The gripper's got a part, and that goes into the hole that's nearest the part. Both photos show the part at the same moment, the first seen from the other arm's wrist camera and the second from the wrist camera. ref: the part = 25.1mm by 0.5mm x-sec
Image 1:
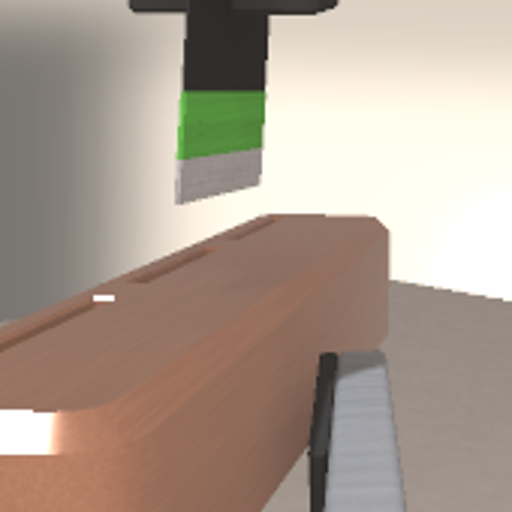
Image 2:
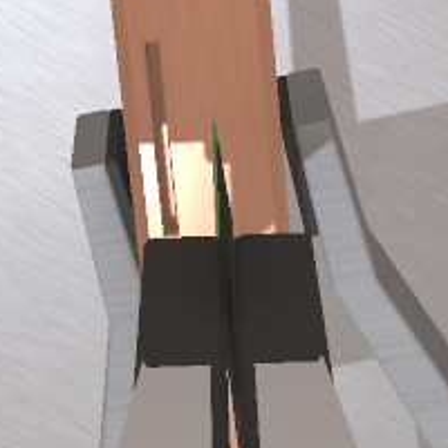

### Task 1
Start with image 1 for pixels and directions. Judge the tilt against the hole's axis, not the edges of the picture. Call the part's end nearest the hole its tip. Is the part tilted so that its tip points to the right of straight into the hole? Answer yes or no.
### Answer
no
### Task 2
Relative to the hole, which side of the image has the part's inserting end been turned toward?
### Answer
Left
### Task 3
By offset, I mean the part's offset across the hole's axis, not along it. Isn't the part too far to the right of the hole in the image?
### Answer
Yes
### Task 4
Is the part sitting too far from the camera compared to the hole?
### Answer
No
